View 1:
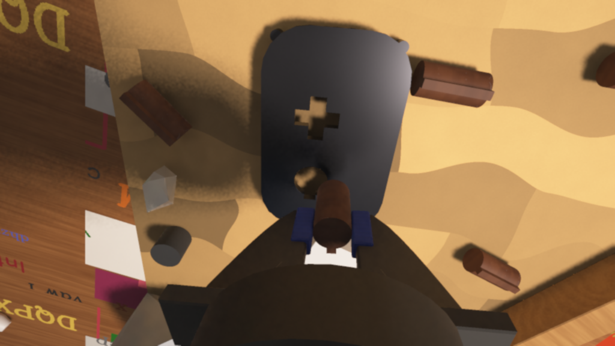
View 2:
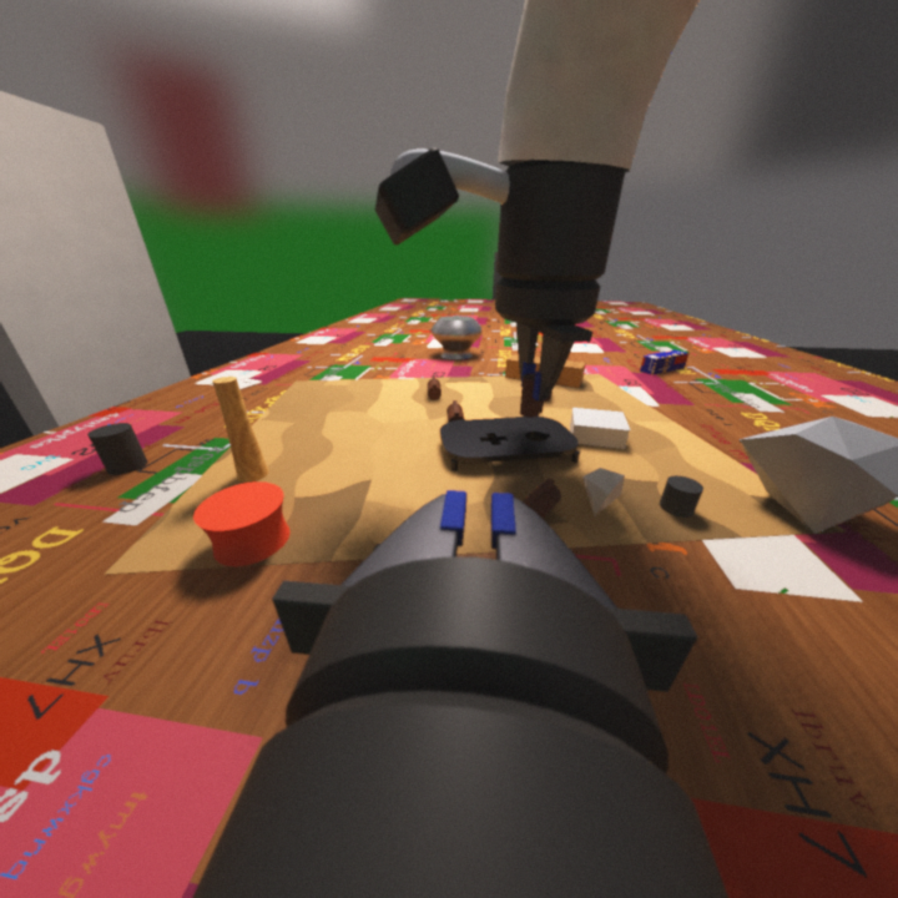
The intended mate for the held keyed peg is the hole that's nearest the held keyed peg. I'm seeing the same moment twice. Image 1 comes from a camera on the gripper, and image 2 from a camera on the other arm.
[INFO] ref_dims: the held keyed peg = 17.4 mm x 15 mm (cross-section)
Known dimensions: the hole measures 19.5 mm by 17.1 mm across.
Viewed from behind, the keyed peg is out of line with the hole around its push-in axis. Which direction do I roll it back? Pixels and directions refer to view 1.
Clockwise
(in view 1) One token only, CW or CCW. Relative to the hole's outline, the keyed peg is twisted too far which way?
CCW
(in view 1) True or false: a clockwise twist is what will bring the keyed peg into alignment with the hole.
True
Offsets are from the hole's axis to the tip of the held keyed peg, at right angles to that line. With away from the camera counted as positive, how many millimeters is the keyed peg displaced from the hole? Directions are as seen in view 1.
-3 mm
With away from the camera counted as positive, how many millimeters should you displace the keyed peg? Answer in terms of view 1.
3 mm
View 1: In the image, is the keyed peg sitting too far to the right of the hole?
Yes
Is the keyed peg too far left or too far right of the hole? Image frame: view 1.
right
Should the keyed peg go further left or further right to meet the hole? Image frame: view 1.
left
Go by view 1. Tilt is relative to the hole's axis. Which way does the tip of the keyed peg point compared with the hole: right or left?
Right
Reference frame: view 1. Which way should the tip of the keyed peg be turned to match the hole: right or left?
Left
